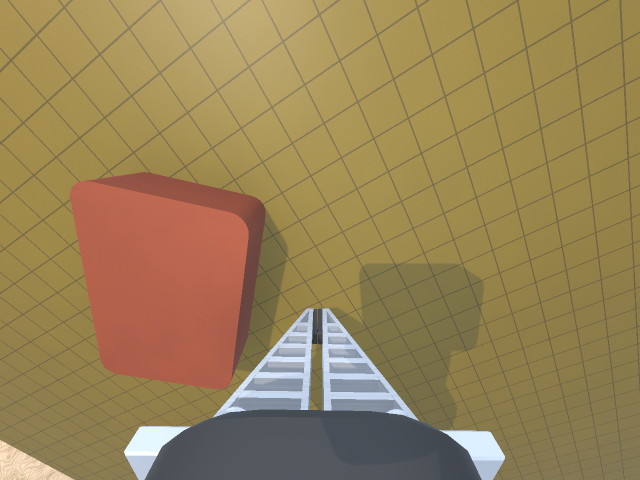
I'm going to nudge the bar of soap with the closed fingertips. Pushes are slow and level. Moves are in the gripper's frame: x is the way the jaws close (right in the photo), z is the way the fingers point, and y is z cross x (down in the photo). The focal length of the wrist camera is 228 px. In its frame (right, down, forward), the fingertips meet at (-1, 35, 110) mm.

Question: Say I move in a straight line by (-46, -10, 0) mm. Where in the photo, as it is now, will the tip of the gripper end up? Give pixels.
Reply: (219, 295)

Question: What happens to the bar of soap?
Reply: It slides along with almost no turn.

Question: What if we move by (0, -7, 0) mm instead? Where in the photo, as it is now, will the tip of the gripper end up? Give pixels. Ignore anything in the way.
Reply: (318, 301)

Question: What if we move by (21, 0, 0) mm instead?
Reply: (361, 314)
